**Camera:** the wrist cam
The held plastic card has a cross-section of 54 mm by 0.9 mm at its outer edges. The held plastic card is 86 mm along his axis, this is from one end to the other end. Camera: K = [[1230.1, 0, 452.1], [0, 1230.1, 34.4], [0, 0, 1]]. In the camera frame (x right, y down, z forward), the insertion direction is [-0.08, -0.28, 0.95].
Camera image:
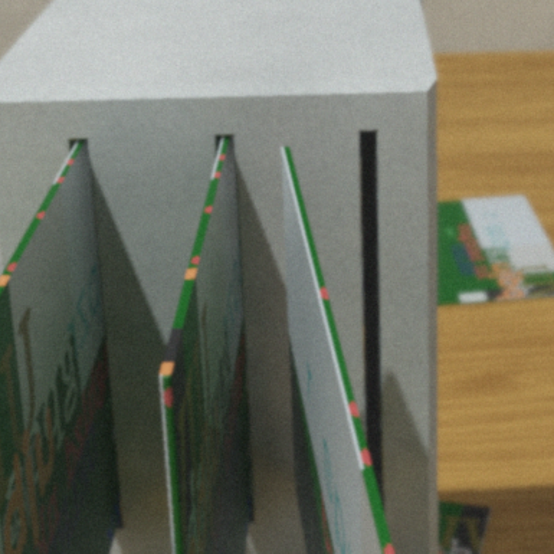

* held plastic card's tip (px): (292, 331)
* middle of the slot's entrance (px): (372, 333)
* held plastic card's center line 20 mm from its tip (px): (319, 458)
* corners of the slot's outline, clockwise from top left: (359, 133), (376, 133), (383, 514), (367, 515)
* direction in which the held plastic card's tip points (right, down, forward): [-0.25, -0.47, 0.84]
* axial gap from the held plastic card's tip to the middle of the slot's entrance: 7 mm
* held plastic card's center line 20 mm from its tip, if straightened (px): (284, 429)
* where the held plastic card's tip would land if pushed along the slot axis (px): (294, 303)
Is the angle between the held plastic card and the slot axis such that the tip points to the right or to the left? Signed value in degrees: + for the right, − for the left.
-11
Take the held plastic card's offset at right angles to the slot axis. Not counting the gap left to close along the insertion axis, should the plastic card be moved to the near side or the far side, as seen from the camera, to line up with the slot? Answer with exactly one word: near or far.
far
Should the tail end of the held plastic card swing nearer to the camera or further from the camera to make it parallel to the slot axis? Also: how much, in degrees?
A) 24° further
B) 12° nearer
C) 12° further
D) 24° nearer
B
